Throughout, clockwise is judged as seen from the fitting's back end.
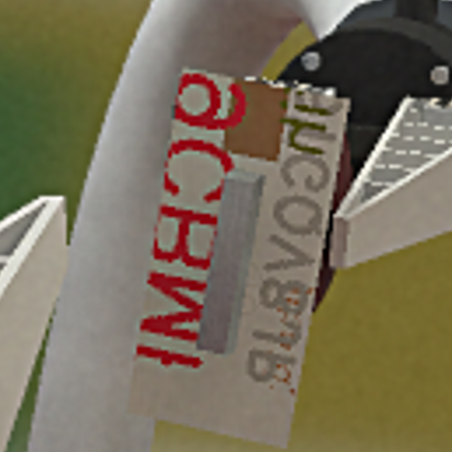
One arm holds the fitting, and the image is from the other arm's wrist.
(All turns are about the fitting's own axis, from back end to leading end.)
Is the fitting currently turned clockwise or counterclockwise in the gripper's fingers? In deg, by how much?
Counterclockwise, 4°
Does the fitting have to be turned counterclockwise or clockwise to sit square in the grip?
Clockwise
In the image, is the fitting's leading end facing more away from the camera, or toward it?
Toward
